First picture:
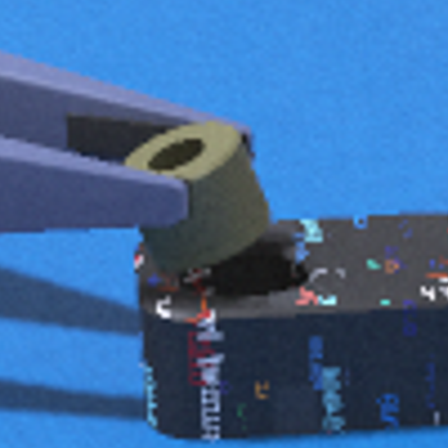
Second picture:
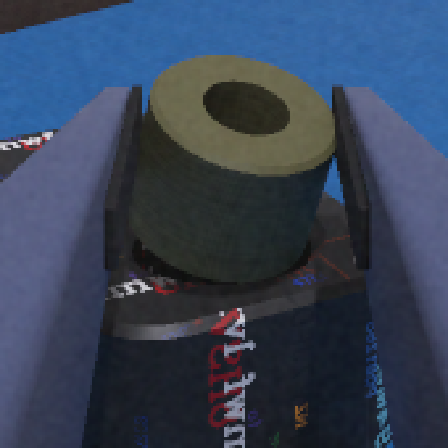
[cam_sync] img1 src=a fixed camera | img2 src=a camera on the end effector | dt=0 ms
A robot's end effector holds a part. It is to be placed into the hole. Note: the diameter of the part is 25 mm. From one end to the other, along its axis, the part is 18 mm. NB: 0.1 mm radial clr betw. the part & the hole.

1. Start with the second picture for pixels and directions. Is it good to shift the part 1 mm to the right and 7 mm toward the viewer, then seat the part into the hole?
No. That move goes the wrong way. Tilt the part's top 12 degrees to the left and 15 degrees away from the viewer, pivoting on its leading end. Shift the part 1 mm to the right and 7 mm away from the viewer. Then guide it straight in.
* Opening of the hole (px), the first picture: [243, 268]
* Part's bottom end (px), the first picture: [211, 234]
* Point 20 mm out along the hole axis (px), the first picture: [238, 169]
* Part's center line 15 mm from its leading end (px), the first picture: [182, 167]
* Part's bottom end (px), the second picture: [216, 215]
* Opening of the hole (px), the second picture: [221, 234]
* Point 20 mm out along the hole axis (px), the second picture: [221, 98]
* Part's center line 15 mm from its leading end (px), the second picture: [241, 125]
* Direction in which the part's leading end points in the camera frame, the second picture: [-0.22, 0.88, 0.42]
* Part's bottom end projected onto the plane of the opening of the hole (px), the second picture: [217, 256]
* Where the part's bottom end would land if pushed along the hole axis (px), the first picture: [213, 262]
